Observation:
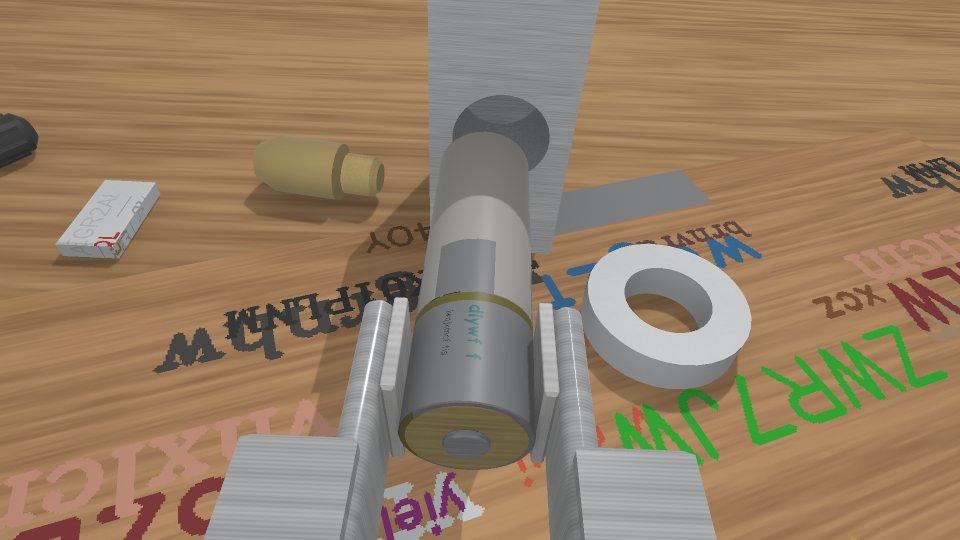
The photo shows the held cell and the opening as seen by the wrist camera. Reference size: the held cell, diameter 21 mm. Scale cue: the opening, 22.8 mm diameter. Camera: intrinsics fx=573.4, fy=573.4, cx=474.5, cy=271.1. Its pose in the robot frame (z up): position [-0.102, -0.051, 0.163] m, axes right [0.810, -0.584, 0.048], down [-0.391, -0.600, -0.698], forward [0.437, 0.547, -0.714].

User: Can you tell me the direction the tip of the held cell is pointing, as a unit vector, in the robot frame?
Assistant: [0.62, 0.78, 0.00]

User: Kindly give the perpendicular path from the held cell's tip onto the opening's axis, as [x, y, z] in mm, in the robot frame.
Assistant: [2.7, -2.1, 6.1]

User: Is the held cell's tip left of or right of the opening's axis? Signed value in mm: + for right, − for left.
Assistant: -3.7

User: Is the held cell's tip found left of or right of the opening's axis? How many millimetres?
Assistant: 3.7 mm left

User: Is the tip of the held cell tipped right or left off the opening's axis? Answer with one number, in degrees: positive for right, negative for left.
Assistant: +1

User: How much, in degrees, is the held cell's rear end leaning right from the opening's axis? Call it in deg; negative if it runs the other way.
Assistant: -1

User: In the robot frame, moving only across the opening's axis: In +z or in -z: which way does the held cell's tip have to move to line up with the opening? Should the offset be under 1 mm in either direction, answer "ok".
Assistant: +z

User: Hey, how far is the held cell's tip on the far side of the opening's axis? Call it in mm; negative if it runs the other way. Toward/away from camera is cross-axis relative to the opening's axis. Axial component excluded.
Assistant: +6.0
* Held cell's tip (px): [484, 169]
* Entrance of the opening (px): [500, 139]
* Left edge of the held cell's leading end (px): [440, 167]
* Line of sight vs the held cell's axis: 35 degrees
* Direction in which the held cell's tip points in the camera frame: [0.05, -0.71, 0.70]
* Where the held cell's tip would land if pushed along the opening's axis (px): [484, 160]
